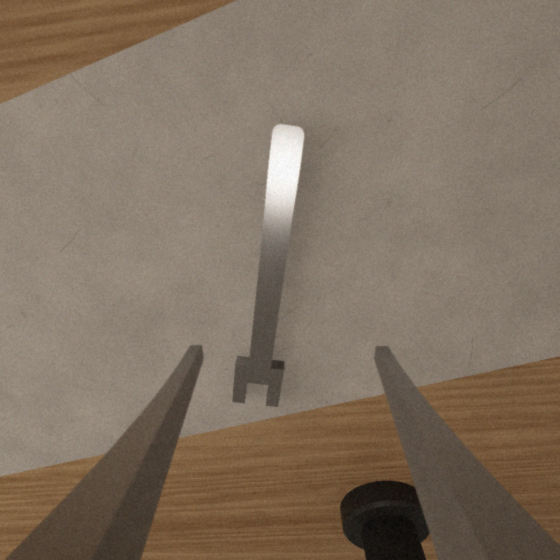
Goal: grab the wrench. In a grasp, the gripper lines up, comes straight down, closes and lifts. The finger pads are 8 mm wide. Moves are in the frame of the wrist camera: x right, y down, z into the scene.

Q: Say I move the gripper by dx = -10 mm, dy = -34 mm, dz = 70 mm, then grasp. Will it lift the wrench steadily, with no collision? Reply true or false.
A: true

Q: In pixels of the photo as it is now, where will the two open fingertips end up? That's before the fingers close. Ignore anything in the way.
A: (213, 277) and (328, 277)

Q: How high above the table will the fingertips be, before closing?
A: 6 mm
